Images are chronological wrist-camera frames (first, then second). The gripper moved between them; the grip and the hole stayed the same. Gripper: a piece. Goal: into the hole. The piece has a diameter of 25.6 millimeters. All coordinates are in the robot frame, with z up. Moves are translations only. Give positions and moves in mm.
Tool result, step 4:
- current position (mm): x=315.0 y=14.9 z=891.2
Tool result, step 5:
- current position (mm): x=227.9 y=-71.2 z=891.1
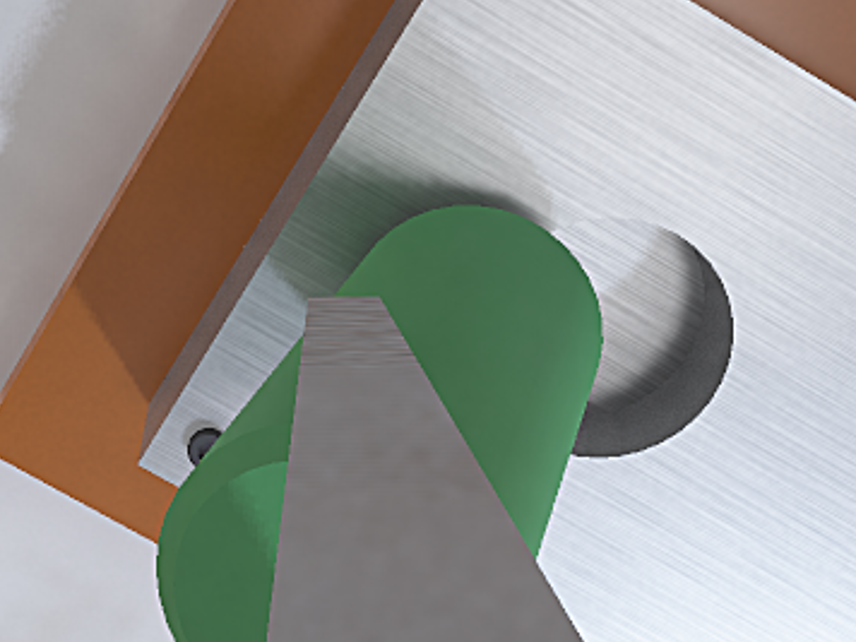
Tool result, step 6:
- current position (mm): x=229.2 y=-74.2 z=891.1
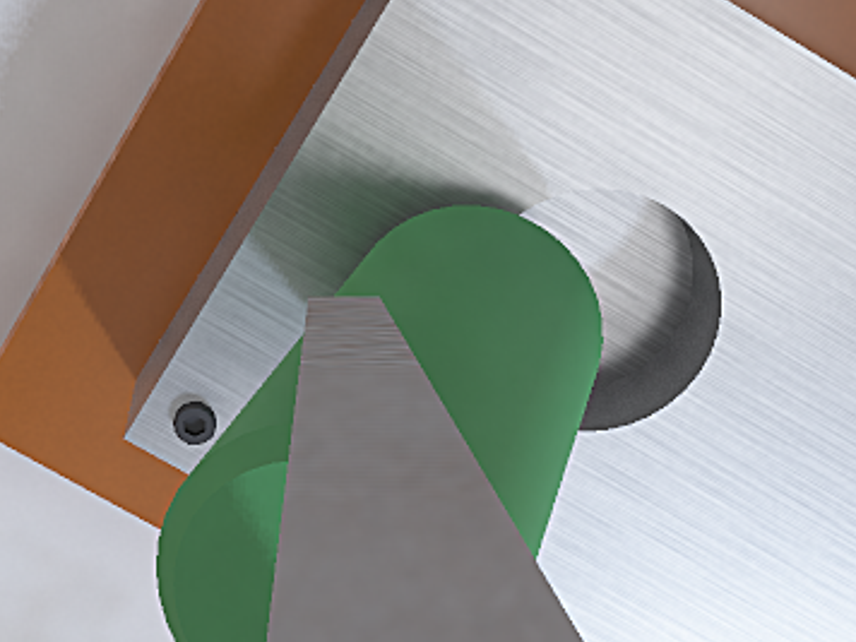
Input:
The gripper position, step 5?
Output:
x=227.9 y=-71.2 z=891.1

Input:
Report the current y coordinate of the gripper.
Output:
-74.2
